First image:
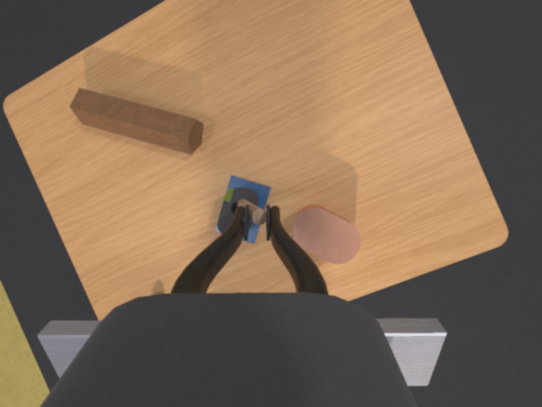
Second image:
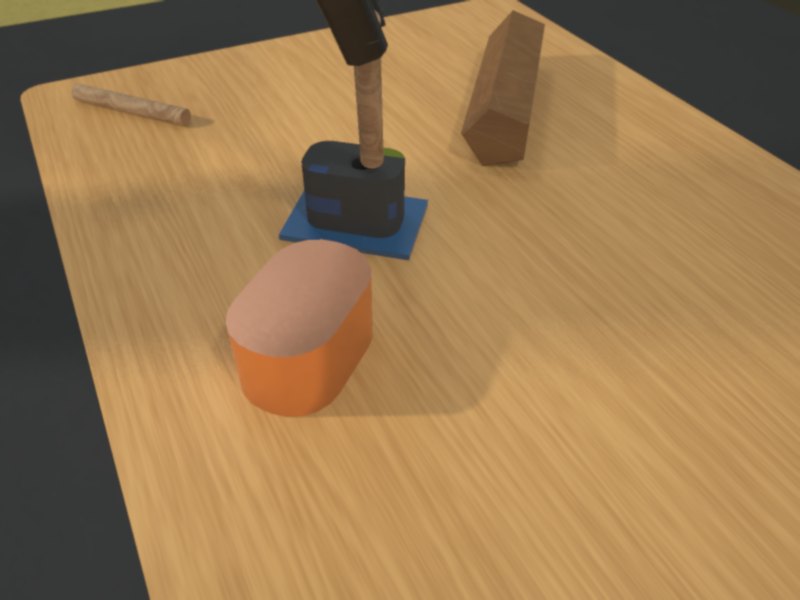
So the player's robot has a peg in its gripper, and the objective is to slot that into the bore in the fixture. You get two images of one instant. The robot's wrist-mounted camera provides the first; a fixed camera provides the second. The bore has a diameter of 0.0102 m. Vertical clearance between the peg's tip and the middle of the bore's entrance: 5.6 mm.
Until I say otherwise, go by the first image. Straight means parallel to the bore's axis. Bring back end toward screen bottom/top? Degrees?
Toward screen top, 2°
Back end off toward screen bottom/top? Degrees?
Toward screen bottom, 2°
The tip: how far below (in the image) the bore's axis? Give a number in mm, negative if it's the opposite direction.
-3.7
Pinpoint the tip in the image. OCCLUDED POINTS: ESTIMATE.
(242, 204)
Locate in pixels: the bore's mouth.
(236, 208)
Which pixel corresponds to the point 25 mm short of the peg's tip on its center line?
(247, 208)
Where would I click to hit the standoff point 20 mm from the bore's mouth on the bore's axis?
(230, 210)
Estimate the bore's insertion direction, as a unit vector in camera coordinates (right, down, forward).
[0.13, -0.07, 0.99]
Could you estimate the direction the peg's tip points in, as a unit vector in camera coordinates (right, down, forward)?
[-0.24, -0.10, 0.97]
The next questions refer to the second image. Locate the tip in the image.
(372, 159)
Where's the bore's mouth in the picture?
(362, 161)
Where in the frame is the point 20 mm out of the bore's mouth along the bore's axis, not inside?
(361, 118)
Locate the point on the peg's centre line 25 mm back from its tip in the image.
(370, 119)
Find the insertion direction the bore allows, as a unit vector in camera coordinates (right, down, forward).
[-0.01, 0.72, 0.70]
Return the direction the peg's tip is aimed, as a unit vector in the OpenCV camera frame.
[-0.01, 0.41, 0.91]
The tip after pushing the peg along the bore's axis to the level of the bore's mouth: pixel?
(372, 171)
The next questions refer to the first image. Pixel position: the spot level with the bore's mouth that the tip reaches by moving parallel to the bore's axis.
(244, 204)
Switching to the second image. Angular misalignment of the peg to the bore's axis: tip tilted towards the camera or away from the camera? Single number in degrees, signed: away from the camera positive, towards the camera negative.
21
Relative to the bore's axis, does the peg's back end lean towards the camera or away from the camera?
Towards
